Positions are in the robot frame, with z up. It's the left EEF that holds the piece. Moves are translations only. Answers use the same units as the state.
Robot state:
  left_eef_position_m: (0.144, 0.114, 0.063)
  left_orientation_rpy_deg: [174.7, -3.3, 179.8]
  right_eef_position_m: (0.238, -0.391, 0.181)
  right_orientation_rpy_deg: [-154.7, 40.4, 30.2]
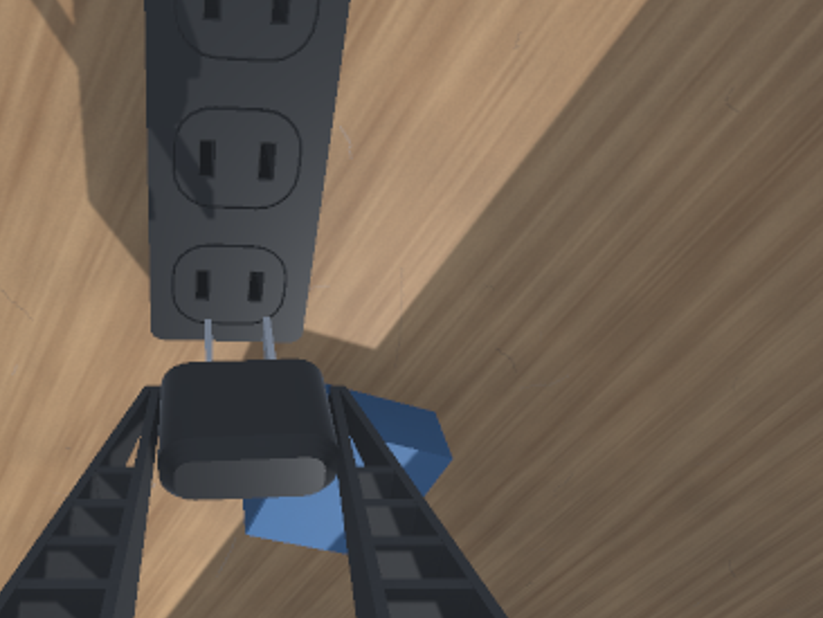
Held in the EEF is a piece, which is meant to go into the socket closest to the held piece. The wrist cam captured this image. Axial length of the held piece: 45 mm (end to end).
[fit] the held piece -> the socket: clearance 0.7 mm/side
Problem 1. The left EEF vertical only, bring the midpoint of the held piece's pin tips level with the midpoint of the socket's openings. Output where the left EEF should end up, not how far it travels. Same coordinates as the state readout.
(0.144, 0.114, 0.045)
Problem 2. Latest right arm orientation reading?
[-154.7, 40.4, 30.2]
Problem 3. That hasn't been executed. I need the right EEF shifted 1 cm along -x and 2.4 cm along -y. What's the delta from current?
(-0.010, -0.024, 0.000)
